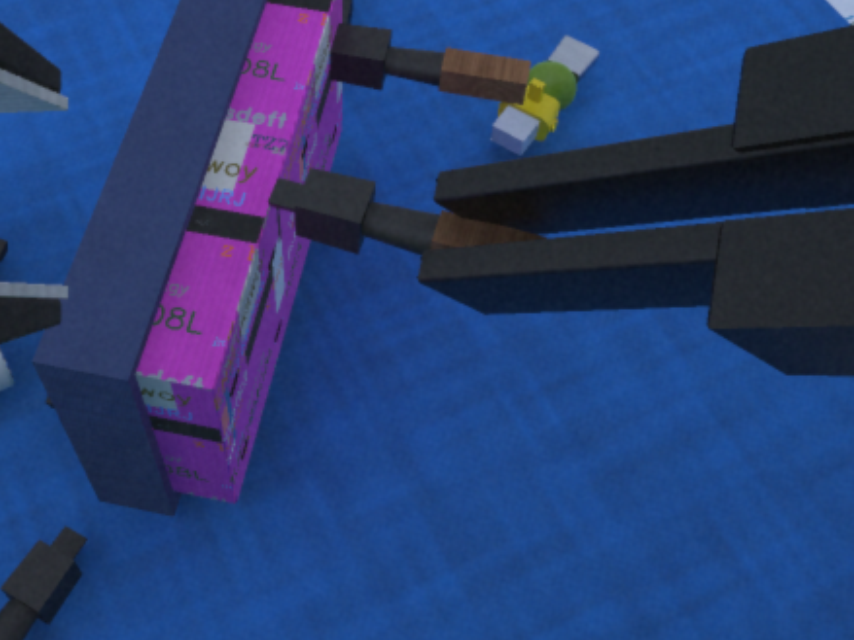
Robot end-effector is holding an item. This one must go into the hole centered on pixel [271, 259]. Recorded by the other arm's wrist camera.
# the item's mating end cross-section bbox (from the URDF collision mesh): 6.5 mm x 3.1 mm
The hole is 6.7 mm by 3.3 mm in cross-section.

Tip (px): [273, 193]
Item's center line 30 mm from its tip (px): [417, 231]
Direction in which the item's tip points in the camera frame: [-0.96, -0.26, 0.13]
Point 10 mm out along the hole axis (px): [316, 267]
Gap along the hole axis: 2 mm
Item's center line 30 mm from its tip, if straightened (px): [420, 220]
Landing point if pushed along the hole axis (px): [264, 192]
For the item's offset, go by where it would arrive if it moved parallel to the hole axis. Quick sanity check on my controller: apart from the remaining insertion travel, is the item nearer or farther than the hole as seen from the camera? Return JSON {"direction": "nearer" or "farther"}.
{"direction": "nearer"}
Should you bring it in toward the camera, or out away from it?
Out away from it
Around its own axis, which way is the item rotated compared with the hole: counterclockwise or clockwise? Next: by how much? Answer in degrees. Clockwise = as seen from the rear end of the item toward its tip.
Can't tell exactly from this view: probably between 22.0° clockwise and 6.0° counterclockwise. A closer look or another angle would help.
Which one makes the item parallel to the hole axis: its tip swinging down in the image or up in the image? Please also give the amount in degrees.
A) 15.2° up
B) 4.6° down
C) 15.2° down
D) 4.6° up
B
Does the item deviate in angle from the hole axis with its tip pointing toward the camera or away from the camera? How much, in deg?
Away, 2.1°
